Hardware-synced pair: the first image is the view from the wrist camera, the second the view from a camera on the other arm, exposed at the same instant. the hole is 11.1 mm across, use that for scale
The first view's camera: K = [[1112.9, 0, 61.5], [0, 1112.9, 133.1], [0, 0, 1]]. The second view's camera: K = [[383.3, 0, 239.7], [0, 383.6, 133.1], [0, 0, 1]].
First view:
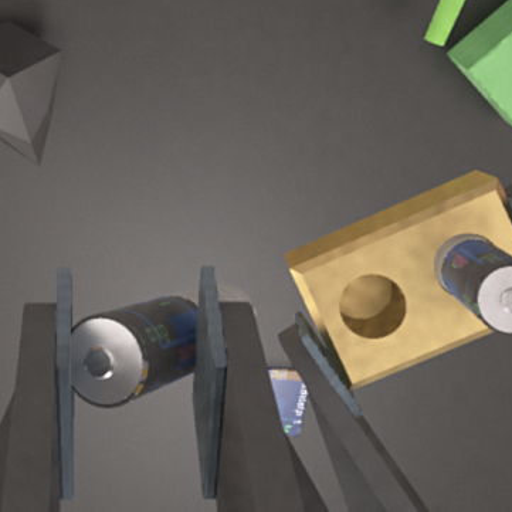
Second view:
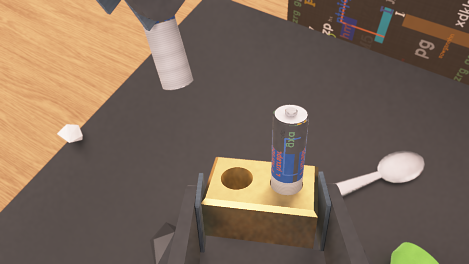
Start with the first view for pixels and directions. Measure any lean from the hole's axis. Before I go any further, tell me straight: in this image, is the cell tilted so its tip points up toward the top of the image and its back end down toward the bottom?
No
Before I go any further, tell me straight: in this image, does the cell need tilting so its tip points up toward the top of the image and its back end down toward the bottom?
Yes
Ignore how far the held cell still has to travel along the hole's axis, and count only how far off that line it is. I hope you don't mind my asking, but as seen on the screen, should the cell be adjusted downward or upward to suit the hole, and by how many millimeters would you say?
Downward, 3.1 mm
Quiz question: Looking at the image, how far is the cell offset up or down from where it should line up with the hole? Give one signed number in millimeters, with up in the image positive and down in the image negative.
+3.1 mm
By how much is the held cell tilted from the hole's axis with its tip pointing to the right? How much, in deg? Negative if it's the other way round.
18
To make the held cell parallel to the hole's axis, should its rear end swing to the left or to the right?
Right
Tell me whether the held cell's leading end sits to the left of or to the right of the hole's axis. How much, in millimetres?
25.2 mm left
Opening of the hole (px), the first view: [372, 306]
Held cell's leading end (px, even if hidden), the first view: [222, 318]
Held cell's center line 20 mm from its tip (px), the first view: [176, 335]
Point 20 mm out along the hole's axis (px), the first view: [391, 333]
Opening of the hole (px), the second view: [236, 178]
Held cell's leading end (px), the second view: [178, 85]
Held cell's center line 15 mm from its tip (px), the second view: [164, 40]
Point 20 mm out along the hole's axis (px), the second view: [234, 131]
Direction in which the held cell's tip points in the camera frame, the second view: [0.23, 0.90, 0.37]
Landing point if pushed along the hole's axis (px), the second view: [187, 147]
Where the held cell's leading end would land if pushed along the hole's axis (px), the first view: [221, 284]
